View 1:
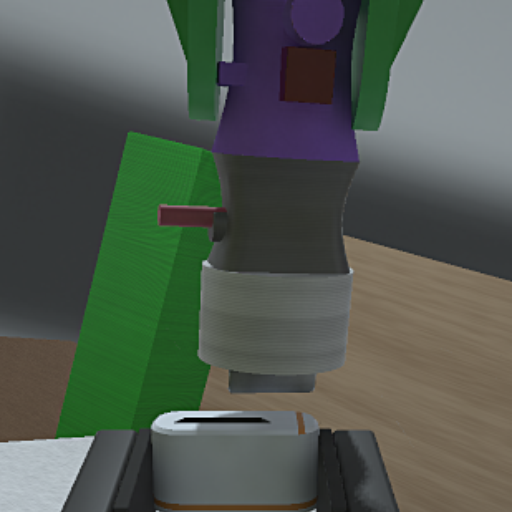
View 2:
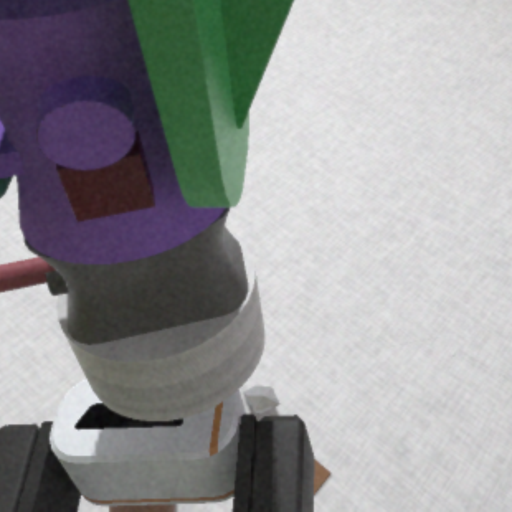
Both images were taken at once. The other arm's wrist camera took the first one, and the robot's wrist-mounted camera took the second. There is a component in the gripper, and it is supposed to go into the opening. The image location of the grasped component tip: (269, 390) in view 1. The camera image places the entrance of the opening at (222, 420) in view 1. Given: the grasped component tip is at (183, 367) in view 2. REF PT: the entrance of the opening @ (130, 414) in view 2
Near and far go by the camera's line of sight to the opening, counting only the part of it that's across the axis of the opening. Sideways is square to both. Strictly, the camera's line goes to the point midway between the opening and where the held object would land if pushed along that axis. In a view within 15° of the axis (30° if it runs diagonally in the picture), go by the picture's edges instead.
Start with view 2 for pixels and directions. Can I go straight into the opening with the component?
No. Tilt the component's back end 5° farther from the camera, pivoting on its tip. Turn it 14° clockwise, as seen from its back end. Shift the component 10.3 mm left. Then guide it straight in.
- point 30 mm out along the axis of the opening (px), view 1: (221, 257)
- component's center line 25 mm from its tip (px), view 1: (278, 258)
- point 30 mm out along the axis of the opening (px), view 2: (75, 301)
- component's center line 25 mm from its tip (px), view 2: (155, 278)
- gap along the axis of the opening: 4.5 mm
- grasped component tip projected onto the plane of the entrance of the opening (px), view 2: (189, 382)
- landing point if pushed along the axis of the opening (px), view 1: (269, 413)
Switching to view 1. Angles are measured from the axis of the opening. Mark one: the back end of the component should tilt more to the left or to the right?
left
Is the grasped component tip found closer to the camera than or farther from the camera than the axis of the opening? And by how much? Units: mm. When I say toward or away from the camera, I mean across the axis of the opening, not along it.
5.3 mm farther
